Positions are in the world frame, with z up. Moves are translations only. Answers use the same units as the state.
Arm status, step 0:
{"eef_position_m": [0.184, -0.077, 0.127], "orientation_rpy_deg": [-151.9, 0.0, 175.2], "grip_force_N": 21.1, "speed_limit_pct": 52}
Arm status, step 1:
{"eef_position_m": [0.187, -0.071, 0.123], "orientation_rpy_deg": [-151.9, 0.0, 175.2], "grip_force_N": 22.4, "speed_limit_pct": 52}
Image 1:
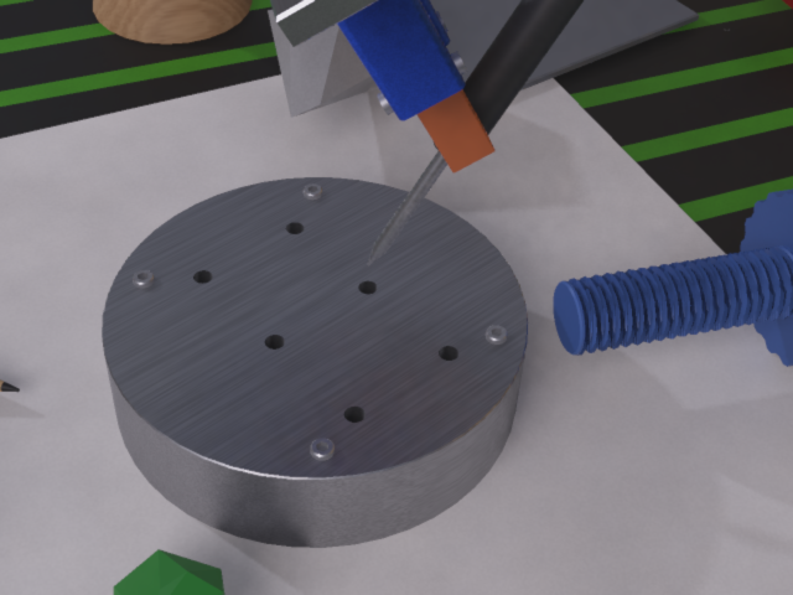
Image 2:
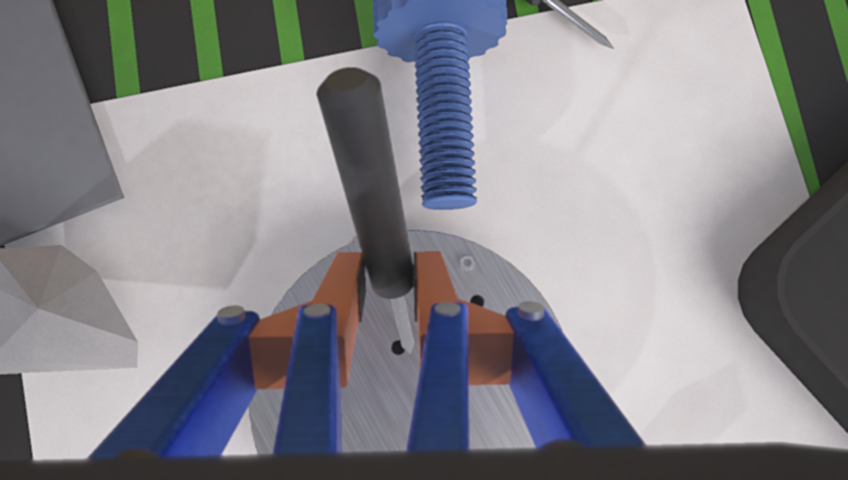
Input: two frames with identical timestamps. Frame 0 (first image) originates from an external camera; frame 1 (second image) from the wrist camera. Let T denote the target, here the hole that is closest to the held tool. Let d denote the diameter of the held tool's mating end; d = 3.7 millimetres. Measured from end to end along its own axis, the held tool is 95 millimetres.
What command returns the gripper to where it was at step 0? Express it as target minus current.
[-0.003, -0.006, 0.004]

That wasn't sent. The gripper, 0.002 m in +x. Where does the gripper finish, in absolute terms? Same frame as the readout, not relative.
[0.189, -0.071, 0.123]

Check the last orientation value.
[-151.9, 0.0, 175.2]
